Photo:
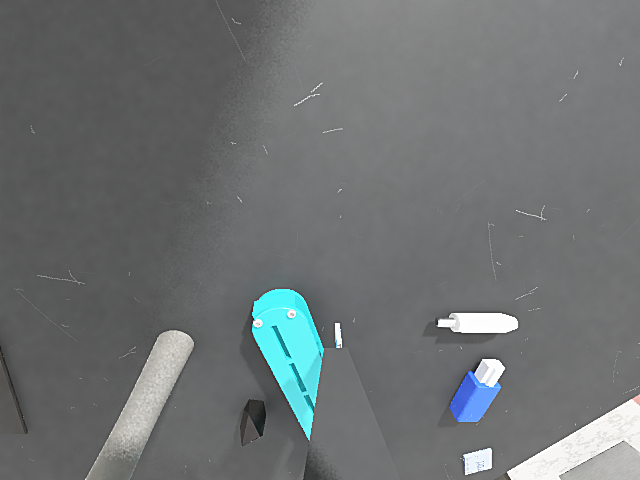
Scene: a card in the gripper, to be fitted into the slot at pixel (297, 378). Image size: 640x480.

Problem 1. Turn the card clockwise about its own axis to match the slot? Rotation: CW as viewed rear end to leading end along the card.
no

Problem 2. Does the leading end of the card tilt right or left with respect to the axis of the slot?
right

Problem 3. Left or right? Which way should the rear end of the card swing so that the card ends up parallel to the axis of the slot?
right

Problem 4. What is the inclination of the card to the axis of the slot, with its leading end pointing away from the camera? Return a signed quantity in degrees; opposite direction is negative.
5

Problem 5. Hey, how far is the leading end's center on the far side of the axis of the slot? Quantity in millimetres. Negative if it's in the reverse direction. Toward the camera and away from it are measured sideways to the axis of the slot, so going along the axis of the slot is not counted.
-26.4

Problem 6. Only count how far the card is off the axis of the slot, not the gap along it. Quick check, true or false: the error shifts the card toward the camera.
True

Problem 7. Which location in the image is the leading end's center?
(337, 341)

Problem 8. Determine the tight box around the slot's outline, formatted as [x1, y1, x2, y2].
[288, 362, 307, 392]

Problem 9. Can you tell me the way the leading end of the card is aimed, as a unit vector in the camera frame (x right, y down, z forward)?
[0.00, -0.37, 0.93]

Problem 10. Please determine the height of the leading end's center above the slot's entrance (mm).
2.2 mm

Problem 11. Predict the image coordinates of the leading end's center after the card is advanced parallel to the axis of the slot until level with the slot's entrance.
(337, 338)
